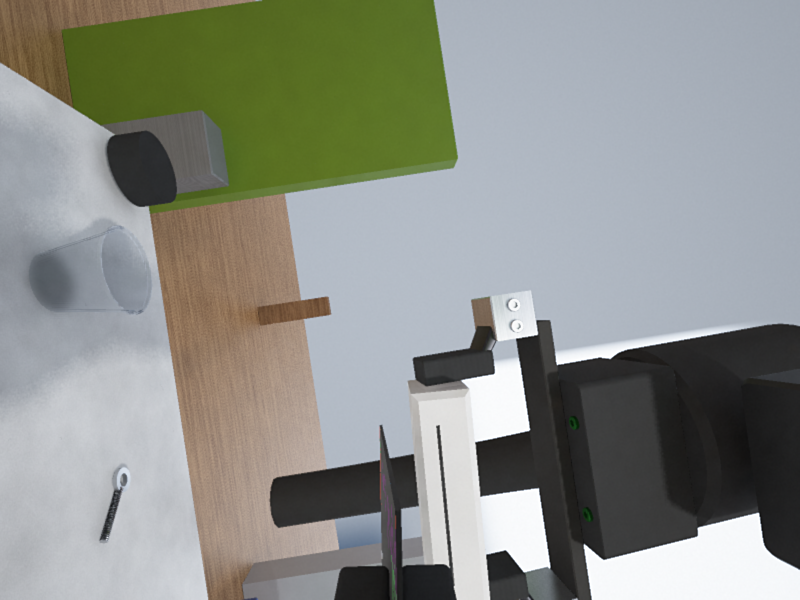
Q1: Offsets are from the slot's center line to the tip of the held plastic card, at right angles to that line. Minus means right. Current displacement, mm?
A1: 21 mm

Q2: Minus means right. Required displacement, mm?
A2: -21 mm

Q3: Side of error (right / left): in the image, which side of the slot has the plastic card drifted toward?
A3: Left

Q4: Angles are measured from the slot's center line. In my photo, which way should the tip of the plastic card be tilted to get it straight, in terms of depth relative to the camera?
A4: Toward the camera

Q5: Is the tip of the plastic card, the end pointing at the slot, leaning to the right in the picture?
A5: No

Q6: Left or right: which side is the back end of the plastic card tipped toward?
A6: Right

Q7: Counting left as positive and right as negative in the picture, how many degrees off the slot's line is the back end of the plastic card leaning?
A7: -3°

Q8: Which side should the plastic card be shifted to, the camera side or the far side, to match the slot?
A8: The far side, 5 mm.

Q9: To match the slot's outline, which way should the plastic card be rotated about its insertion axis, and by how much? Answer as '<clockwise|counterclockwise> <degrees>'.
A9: counterclockwise 4
